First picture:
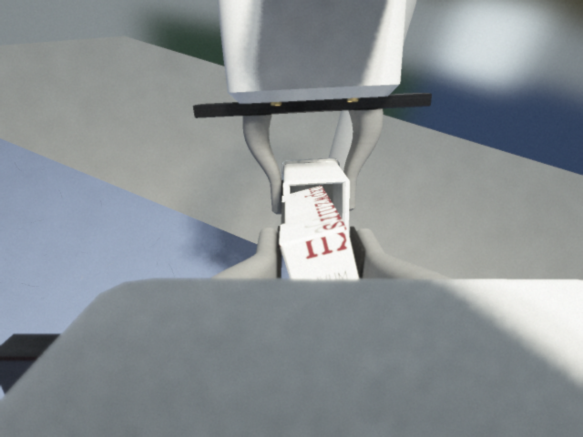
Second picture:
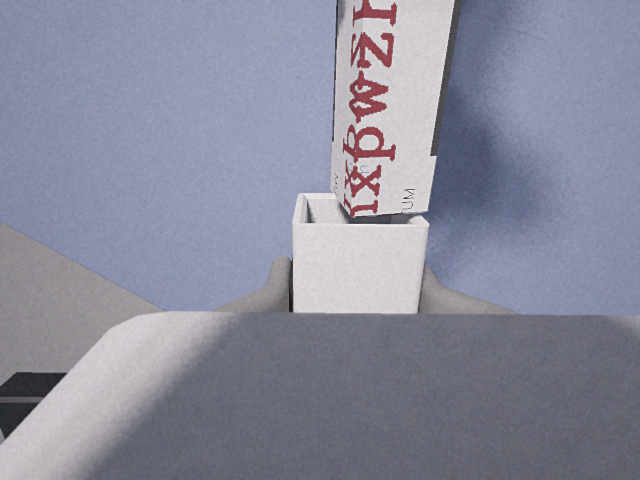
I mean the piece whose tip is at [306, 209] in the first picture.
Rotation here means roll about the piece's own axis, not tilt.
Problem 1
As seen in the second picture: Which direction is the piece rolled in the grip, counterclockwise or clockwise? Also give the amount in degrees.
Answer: 16 degrees counterclockwise
